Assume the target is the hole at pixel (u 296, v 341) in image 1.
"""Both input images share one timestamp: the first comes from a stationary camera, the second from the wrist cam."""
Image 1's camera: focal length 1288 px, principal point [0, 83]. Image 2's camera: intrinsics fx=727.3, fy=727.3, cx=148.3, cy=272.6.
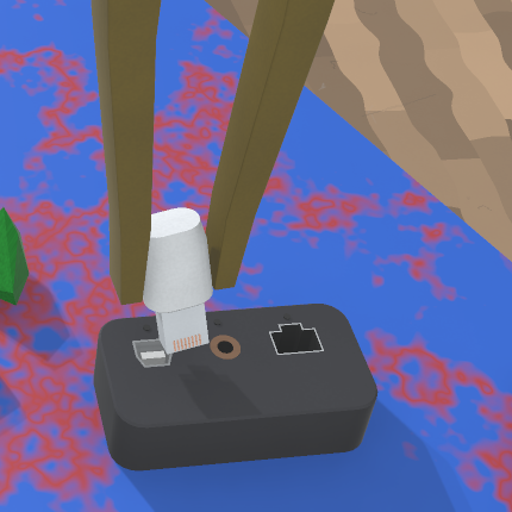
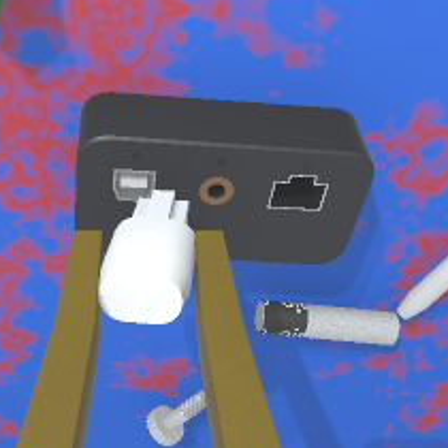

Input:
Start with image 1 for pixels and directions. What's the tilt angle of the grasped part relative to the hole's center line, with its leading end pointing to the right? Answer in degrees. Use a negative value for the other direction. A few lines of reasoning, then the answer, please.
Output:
Leading end at [184, 342]
30 mm back along its center line: [171, 249]
If it were straight, that would be at [198, 263]
The difference has a component of 30.0 px to the left
At about 4.01 px/mm, that's 30.0 / 4.01 = 7.5 mm
Its back end leans asin(7.5 / 30) = 14° that way, so its leading end points to the right
Answer: +14

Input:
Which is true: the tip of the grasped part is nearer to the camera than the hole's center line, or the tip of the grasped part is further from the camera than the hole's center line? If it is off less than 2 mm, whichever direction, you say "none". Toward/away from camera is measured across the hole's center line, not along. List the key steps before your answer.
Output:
Image 1: leading end at [184, 342], hole at [296, 341]
Image 2: leading end at [163, 211], hole at [297, 196]
Let g be the gap along the axis, d the offset away from image 1's camera, and s the offset to the right in image 1
s ≈ -28.6 mm
In image 1 it looks -8.7 mm out along the axis: 0.67 g + 0.74 d + 0.04 s = -8.7
In image 2 it looks -4.6 mm out along the axis: 0.65 g - 0.5 d + 0.58 s = -4.6
Solving: g = 6.2 mm, d = -15.9 mm
Answer: Nearer

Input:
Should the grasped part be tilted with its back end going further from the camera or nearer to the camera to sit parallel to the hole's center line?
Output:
Nearer

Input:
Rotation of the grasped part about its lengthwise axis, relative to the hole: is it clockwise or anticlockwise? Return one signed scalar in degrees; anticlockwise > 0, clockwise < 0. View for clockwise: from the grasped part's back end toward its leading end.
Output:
+5
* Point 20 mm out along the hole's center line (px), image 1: [309, 291]
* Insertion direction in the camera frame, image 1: [-0.03, 0.78, 0.63]
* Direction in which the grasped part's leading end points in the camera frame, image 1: [0.17, 0.88, 0.45]
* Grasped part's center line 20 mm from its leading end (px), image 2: [152, 253]
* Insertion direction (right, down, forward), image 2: [-0.02, -0.71, 0.71]
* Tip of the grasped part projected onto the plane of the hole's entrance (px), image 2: [162, 194]
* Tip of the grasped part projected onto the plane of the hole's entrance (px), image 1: [181, 357]
